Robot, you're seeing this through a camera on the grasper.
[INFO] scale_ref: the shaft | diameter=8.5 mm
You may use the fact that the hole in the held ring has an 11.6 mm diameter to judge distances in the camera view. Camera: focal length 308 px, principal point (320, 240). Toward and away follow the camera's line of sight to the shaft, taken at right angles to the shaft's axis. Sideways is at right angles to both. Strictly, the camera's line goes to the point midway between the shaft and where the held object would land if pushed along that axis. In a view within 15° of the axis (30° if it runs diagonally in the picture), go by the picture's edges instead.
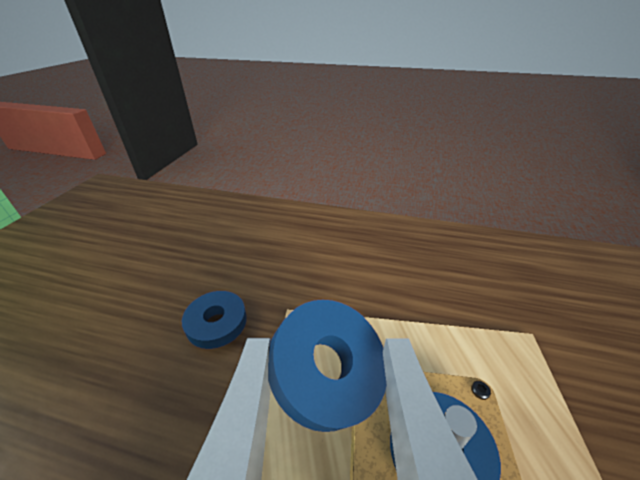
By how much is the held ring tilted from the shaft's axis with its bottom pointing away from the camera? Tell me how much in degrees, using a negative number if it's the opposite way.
2
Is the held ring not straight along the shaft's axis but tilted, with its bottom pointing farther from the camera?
Yes
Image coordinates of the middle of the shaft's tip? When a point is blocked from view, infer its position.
(461, 420)
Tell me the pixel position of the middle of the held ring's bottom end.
(322, 364)
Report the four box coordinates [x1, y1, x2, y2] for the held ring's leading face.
[266, 310, 373, 431]
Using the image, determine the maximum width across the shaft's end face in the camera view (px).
36
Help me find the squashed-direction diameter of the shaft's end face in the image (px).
26
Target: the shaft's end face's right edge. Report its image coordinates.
(476, 427)
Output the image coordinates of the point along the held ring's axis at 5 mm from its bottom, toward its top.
(329, 359)
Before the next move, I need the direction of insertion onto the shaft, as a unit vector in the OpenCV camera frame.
[0.00, 0.78, 0.63]
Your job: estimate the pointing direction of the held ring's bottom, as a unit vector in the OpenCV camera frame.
[-0.36, 0.57, 0.74]
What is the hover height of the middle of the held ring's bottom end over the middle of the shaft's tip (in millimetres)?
12.4
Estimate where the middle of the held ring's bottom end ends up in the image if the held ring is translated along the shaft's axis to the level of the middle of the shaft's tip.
(322, 385)
